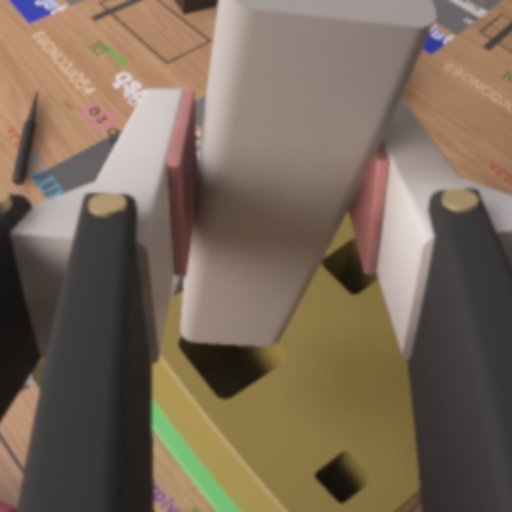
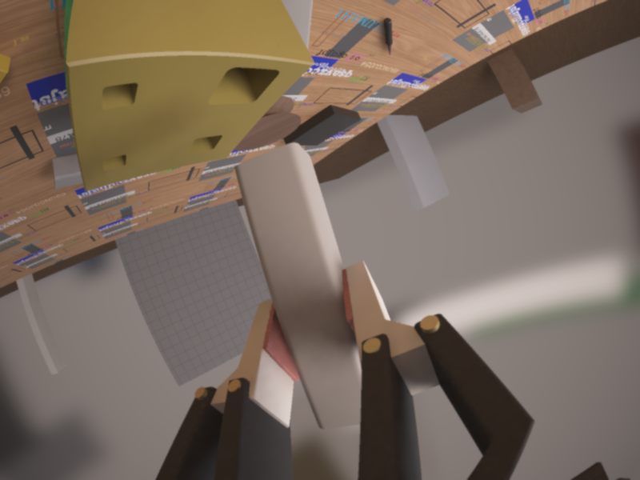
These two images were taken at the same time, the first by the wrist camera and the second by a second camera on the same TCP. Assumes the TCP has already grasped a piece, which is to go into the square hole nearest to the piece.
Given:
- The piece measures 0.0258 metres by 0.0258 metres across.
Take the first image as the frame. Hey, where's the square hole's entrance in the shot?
(231, 350)
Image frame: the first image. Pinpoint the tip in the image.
(232, 299)
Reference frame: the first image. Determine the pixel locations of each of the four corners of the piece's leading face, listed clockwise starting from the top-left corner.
(186, 252), (279, 259), (281, 346), (179, 340)
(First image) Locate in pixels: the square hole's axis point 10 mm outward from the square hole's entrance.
(232, 338)
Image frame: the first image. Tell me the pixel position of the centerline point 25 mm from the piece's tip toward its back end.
(244, 257)
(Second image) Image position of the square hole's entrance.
(243, 87)
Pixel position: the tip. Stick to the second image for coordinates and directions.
(274, 161)
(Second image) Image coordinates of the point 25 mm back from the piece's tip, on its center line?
(291, 221)
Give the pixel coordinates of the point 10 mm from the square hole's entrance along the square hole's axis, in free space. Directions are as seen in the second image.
(250, 105)
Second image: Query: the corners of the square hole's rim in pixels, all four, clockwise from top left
(229, 66), (282, 70), (254, 103), (206, 105)
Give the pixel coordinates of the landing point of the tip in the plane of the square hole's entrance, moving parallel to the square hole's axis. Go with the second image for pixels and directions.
(245, 85)
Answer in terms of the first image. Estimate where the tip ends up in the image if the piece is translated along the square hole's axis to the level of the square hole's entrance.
(227, 352)
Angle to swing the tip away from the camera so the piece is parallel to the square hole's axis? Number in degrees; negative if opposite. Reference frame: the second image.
-2.4
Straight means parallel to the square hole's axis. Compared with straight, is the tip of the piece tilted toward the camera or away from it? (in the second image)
The tip is tilted 2.4° away from the camera.
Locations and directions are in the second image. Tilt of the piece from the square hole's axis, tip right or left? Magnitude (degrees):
5.1° right
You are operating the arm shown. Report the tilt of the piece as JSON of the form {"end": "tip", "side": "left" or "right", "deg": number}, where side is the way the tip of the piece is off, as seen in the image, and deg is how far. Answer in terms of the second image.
{"end": "tip", "side": "right", "deg": 5.1}
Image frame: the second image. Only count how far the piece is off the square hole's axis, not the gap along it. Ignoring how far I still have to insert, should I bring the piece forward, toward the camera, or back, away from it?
I should bring it back.
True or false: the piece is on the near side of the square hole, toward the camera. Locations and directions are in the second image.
True
